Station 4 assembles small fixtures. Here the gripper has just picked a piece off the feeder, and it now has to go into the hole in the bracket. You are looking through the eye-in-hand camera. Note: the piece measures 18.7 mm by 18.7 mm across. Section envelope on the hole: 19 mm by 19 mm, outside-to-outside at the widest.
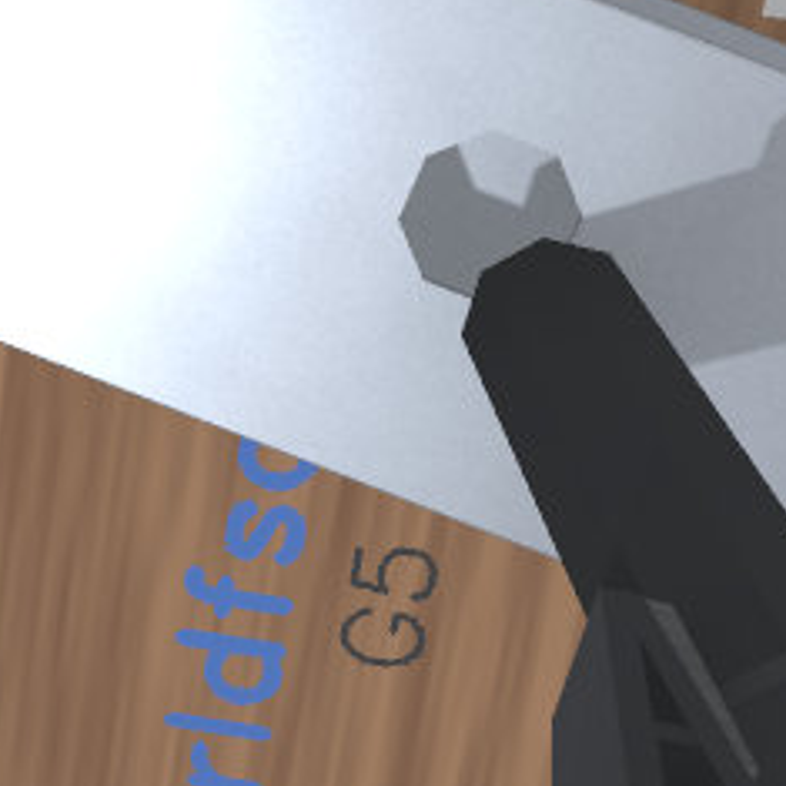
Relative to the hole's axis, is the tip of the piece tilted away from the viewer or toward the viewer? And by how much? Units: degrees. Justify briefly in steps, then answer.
Tip at x=548, y=318
50 mm back along its center line: x=647, y=495
If it were straight, that would be at x=599, y=477
The difference has a component of 30.9 px away from the viewer
At about 9.93 px/mm, that's 30.9 / 9.93 = 3.1 mm
Its rear end leans asin(3.1 / 50) = 4° that way, so its tip points toward the viewer
=> toward, 4°
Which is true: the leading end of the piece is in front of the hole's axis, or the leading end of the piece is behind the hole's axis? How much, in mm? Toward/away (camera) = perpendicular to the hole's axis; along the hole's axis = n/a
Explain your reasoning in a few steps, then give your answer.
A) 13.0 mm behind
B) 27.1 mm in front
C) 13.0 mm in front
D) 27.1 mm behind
Tip at x=548, y=318, hole at x=490, y=218
Gap along the axis ≈ 1.0 mm
Pushed straight in, it lands at x=547, y=316
Its miss has a component of 109.9 px away from the viewer
Scale that way ≈ 8.45 px/mm
Offset = 109.9 / 8.45 = 13.0 mm
=> A
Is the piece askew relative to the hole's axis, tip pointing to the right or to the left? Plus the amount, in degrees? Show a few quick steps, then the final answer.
Tip at x=548, y=318
50 mm back along its center line: x=647, y=495
If it were straight, that would be at x=599, y=477
The difference has a component of 40.6 px to the right
At about 10.97 px/mm, that's 40.6 / 10.97 = 3.7 mm
Its rear end leans asin(3.7 / 50) = 4° that way, so its tip points to the left
=> left, 4°
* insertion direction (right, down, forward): [0.12, -0.32, 0.94]
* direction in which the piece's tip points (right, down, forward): [0.03, -0.36, 0.93]
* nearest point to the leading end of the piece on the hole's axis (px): x=490, y=220
